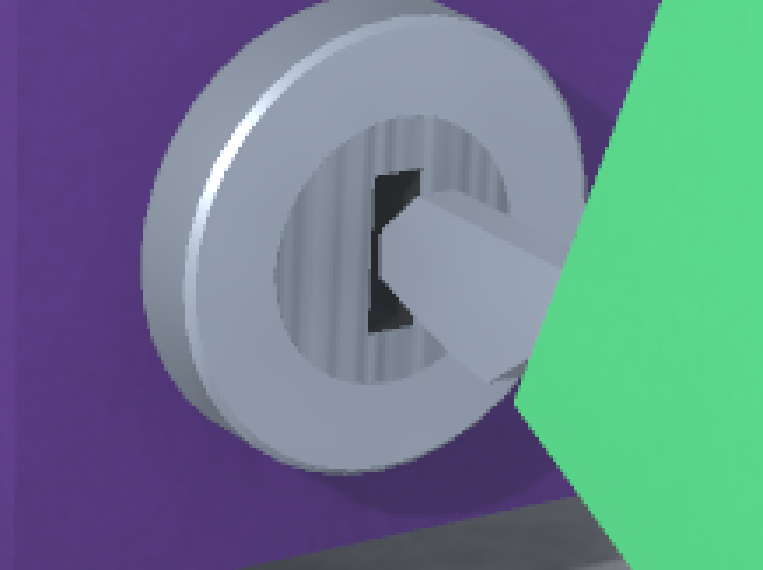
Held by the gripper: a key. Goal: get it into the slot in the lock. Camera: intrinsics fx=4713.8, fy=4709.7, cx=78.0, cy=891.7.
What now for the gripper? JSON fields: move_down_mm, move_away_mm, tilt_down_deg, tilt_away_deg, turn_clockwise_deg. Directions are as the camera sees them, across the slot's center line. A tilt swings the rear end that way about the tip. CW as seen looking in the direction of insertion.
{"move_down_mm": 0.2, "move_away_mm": -0.1, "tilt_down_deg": 1, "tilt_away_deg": 0, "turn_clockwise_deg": 0}
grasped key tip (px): [398, 249]
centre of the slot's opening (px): [393, 251]
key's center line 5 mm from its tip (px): [456, 279]
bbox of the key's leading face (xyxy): [379, 224, 418, 275]
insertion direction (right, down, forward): [-0.49, -0.40, 0.77]
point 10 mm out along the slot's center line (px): [509, 315]
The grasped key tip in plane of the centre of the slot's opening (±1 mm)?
yes
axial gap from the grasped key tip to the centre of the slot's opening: 0 mm
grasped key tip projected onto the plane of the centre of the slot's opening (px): [396, 248]
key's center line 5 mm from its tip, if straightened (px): [455, 281]
